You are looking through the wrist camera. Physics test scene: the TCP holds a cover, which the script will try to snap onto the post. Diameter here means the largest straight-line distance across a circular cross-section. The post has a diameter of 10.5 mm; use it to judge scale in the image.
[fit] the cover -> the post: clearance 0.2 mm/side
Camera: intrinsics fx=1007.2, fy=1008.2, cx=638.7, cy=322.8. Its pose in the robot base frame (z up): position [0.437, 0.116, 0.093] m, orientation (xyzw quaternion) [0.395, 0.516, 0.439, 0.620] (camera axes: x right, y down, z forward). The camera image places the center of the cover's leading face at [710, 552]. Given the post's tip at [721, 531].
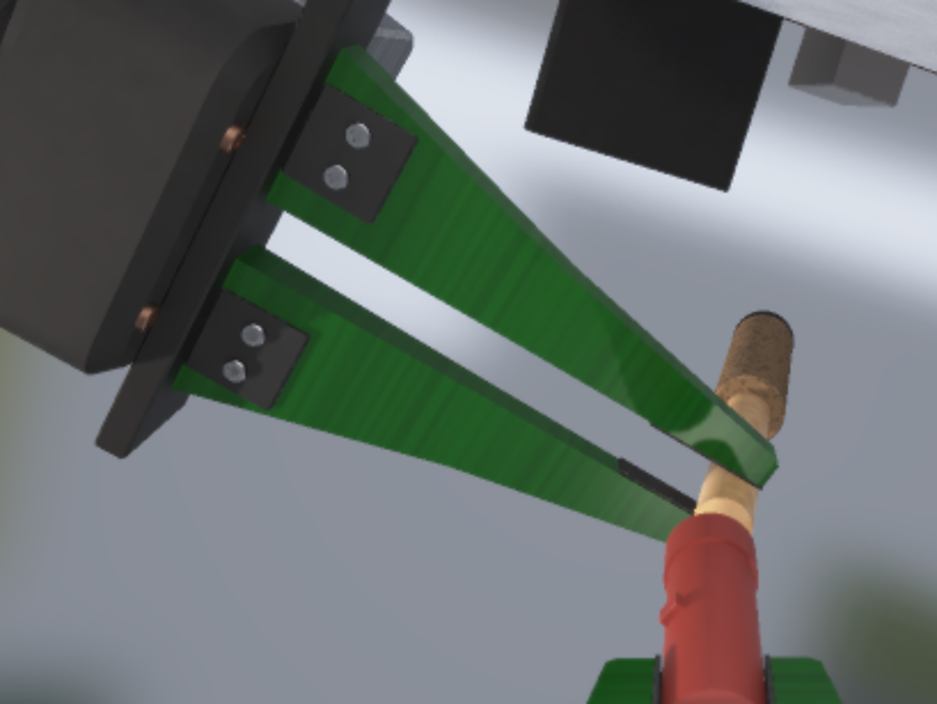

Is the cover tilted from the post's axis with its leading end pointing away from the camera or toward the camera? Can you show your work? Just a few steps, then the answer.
Leading end at [710, 552]
30 mm back along its center line: [712, 669]
If it were straight, that would be at [686, 657]
The difference has a component of 6.0 px away from the camera
At about 6.63 px/mm, that's 6.0 / 6.63 = 0.9 mm
Its rear end leans asin(0.9 / 30) = 2° that way, so its leading end points toward the camera
Answer: Toward

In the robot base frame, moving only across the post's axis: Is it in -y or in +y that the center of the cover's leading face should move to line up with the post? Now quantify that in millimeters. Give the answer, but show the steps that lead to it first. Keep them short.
Move right ≈ 1.0 mm, along [-0.07, 0.99, -0.10]
Move away from the camera ≈ 1.9 mm, along [0.13, 0.10, 0.99]
y: 1.0 × 0.99 + 1.9 × 0.1 = 1.2 mm
Answer: 1.2 mm +y

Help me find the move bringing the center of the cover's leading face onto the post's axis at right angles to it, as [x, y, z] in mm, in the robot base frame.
[0.2, 1.2, 1.7]

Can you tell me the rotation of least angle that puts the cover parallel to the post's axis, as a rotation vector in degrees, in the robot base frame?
[1, -1, 7]

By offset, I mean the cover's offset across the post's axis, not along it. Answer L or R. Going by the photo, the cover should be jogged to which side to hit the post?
R

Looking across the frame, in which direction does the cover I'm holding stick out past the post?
To the left.

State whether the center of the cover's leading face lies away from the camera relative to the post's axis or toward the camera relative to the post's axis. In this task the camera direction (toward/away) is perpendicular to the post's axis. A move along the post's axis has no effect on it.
Toward

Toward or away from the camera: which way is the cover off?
Toward the camera

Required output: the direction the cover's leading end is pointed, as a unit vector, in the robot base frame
[0.99, -0.07, -0.15]
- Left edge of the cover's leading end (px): [665, 544]
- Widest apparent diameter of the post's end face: 38 px
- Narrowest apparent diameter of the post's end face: 34 px
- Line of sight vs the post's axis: 26°
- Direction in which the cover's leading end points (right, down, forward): [0.06, -0.30, 0.95]
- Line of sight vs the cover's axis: 30°

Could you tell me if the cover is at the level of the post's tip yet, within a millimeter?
No
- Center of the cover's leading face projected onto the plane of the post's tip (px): [717, 520]
